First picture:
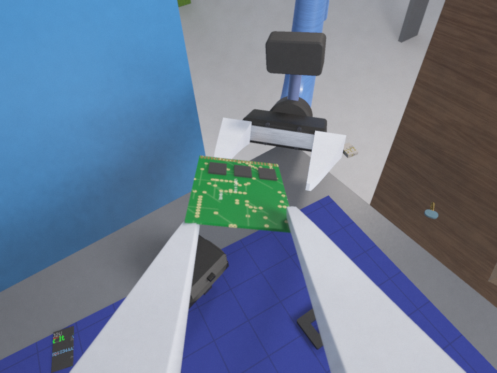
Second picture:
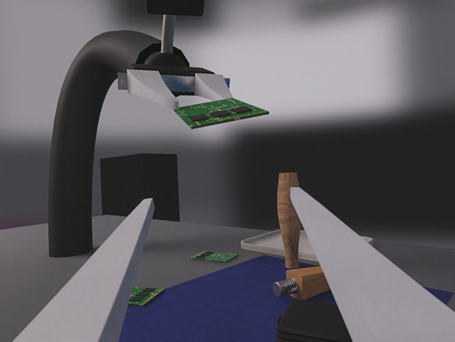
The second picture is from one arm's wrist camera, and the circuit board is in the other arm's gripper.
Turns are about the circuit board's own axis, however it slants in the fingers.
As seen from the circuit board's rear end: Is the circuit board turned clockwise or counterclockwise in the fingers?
clockwise
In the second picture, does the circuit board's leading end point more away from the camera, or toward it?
toward
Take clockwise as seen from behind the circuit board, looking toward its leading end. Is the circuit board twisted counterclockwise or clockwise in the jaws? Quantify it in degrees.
clockwise, 11°
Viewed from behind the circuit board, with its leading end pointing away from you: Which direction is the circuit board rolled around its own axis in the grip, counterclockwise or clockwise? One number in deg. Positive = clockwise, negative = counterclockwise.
11
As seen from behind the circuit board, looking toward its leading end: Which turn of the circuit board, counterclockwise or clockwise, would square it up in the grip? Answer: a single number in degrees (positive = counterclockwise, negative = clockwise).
11
